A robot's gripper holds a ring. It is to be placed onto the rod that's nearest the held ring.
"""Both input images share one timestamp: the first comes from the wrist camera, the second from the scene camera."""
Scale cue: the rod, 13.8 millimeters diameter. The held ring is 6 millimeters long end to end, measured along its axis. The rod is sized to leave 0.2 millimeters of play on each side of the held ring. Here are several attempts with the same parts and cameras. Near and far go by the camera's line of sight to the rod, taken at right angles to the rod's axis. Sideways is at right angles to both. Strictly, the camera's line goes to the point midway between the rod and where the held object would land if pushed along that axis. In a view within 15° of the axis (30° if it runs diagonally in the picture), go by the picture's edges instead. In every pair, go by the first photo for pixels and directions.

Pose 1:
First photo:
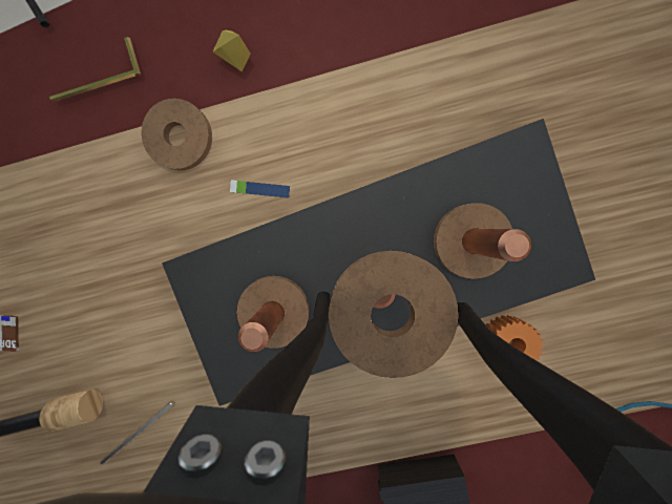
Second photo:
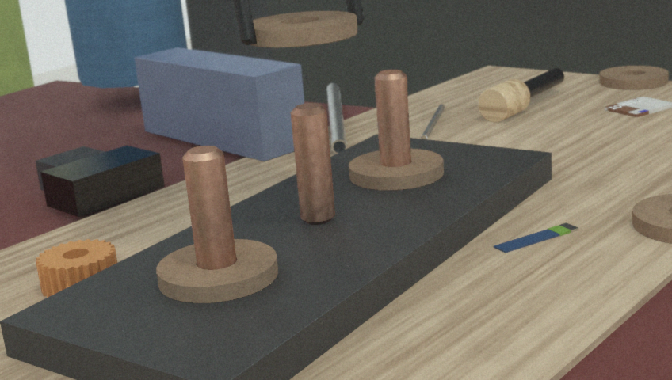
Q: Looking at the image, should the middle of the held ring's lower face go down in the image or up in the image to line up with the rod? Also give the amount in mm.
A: 0.0 mm
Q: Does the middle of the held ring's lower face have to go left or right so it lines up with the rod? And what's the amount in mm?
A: 0.0 mm
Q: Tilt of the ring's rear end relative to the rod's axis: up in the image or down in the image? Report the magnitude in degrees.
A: 0.0°
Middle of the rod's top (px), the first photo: [380, 293]

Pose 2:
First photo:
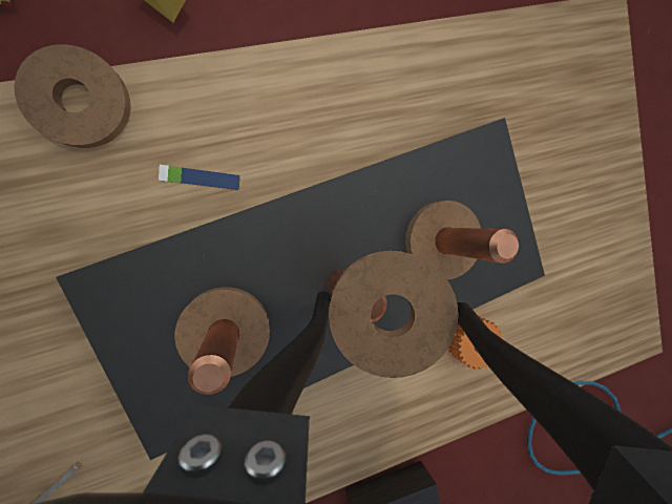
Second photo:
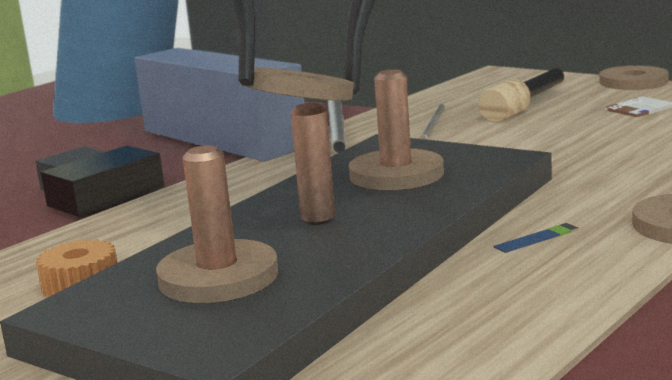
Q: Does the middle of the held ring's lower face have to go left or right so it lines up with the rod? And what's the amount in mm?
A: Left, 4.3 mm
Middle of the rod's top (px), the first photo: [371, 306]

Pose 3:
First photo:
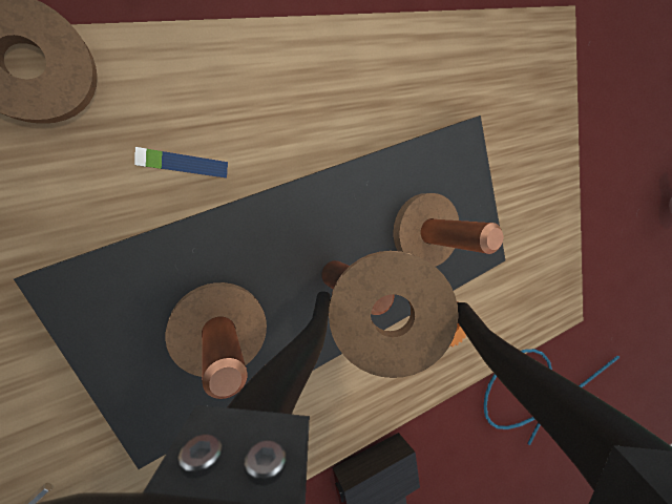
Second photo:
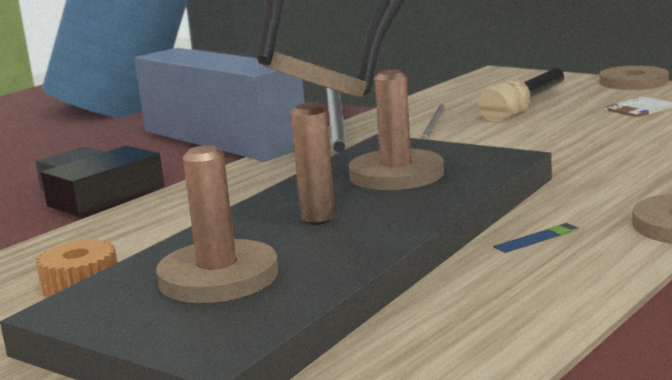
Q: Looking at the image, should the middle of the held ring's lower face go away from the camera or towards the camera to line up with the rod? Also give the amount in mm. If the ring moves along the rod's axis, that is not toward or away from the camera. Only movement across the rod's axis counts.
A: Away, 1.7 mm
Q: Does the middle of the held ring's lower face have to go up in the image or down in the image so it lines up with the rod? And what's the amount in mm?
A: Up, 2.3 mm
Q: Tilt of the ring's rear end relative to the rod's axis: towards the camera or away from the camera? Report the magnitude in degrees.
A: Towards, 23.8°
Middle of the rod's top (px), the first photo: [381, 299]

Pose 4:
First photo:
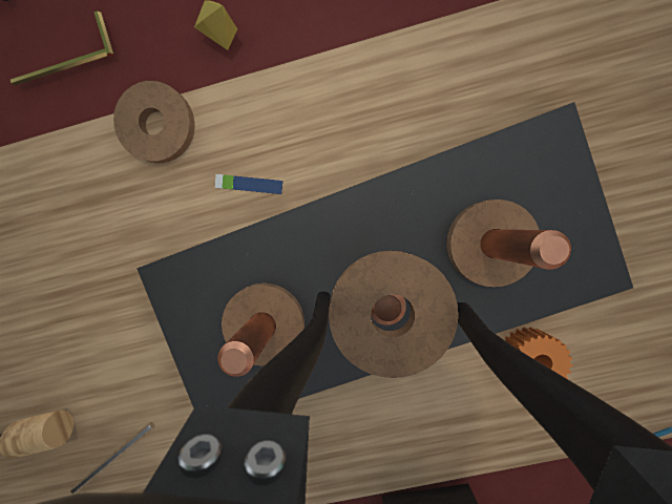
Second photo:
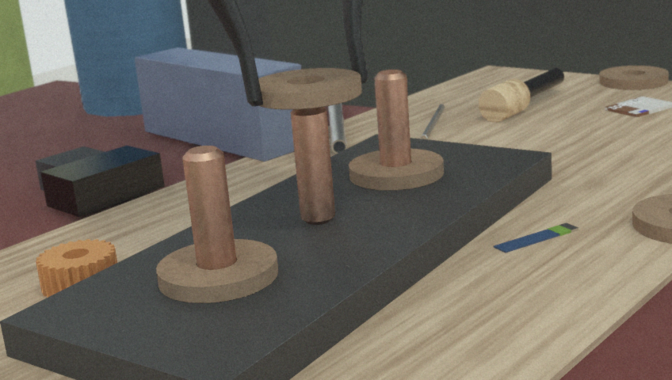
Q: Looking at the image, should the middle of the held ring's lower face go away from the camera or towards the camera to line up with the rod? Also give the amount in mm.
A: Away, 0.1 mm
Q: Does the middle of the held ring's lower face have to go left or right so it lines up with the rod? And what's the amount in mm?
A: Left, 0.1 mm
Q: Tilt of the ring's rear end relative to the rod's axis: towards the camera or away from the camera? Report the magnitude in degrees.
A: 0.0°
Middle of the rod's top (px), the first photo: [387, 308]

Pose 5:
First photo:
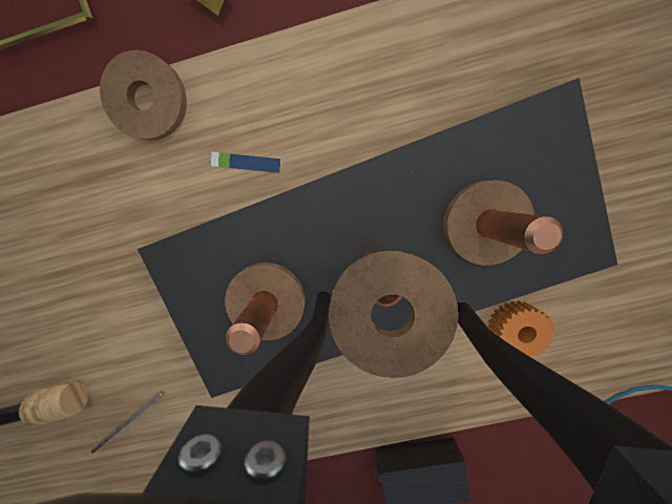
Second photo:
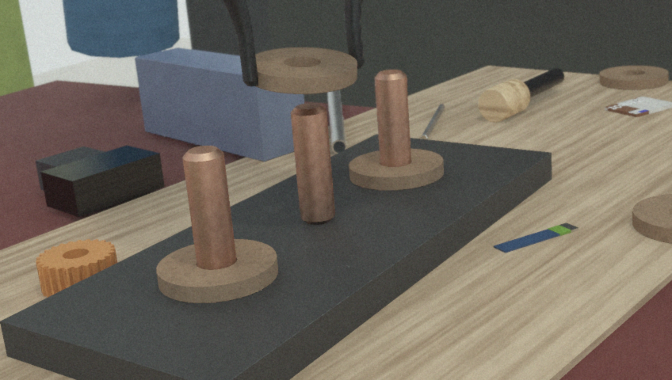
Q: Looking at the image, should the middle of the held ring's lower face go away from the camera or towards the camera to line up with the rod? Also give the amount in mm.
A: Towards, 2.7 mm
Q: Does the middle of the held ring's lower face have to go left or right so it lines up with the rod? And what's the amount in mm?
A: Right, 2.1 mm
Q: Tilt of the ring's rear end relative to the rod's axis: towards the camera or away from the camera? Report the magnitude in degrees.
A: Towards, 6.7°
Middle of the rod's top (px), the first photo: [386, 291]
